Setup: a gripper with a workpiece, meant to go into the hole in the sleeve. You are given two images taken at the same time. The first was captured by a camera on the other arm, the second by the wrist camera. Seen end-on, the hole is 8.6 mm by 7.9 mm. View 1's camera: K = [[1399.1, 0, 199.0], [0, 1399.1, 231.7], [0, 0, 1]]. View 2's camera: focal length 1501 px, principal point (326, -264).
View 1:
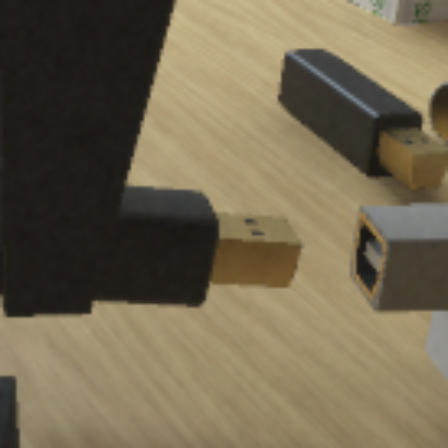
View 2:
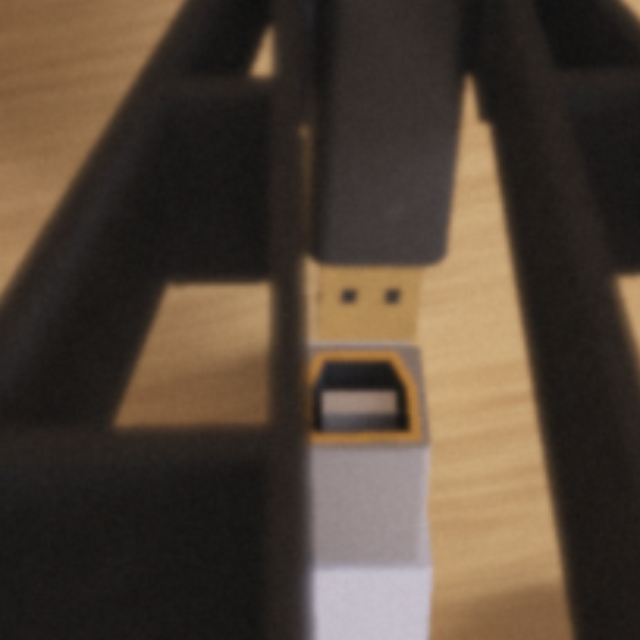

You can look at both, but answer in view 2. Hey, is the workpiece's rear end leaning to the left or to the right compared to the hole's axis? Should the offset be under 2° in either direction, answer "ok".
ok
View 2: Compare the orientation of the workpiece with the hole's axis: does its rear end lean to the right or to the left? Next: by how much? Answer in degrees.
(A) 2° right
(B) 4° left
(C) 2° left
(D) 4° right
A
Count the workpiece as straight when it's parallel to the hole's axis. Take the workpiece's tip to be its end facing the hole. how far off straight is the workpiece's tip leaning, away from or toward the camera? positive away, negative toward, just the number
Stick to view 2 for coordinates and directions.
+4°
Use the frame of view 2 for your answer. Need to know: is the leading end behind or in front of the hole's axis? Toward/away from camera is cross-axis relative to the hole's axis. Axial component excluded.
In front
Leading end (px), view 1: (289, 254)
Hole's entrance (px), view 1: (368, 258)
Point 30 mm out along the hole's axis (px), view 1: (155, 262)
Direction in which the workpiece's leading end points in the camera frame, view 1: [0.96, 0.07, 0.27]
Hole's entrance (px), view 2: (359, 395)
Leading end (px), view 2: (364, 306)
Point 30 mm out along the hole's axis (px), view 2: (369, 128)
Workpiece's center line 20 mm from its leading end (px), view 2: (378, 133)
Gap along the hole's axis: 11 mm
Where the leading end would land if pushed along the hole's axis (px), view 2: (361, 402)
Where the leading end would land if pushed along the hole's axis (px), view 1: (368, 253)
